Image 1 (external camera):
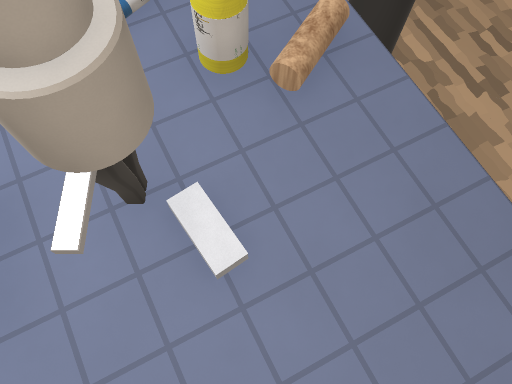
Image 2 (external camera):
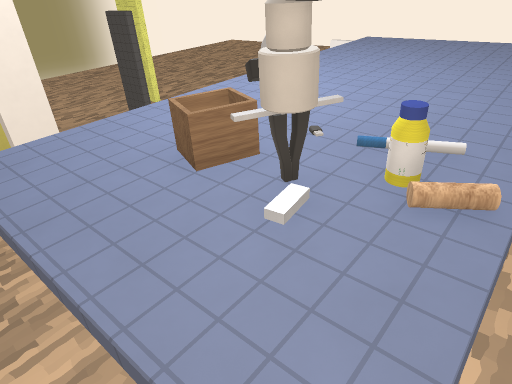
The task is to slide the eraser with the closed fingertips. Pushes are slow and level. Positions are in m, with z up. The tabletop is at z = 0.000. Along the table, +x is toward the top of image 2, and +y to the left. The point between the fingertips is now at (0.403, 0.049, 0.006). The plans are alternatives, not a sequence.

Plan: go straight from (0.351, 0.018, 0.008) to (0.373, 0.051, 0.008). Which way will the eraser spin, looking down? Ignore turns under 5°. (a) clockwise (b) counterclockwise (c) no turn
b

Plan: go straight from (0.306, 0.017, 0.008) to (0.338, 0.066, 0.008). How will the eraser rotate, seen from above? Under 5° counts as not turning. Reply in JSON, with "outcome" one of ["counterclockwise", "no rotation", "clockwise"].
{"outcome": "clockwise"}

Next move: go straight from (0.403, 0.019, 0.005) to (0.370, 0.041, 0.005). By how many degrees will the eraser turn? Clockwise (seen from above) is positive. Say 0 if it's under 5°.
0

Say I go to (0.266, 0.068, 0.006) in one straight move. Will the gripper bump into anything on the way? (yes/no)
yes

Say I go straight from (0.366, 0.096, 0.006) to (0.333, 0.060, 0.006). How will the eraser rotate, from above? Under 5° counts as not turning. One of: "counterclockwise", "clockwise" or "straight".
counterclockwise

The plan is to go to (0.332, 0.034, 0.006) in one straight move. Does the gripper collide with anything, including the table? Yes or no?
Yes

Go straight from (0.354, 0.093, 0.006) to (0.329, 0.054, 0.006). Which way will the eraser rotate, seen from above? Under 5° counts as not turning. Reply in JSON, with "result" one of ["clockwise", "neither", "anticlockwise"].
{"result": "anticlockwise"}

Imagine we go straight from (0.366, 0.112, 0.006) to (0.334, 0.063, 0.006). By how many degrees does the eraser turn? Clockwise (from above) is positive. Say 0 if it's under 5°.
-35

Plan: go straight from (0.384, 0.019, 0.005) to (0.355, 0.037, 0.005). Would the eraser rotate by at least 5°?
Yes

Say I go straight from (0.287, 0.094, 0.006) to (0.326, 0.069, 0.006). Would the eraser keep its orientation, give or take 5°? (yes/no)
yes

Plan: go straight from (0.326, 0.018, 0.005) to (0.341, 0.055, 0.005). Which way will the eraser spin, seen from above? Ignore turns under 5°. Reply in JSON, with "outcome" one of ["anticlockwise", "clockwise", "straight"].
{"outcome": "clockwise"}

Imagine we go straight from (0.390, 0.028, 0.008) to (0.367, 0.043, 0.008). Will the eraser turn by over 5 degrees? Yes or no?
No

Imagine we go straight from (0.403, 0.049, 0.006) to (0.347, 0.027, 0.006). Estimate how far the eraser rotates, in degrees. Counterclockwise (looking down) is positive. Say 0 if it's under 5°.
-45

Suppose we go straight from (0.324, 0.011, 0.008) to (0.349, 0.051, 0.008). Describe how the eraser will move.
It slides, and turns counterclockwise by about 10° (seen from above).

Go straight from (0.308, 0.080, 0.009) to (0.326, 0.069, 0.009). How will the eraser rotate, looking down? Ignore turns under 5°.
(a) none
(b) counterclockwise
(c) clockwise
a

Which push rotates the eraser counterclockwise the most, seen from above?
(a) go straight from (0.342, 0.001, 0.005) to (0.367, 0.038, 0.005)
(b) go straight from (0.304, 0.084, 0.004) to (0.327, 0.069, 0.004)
(a)
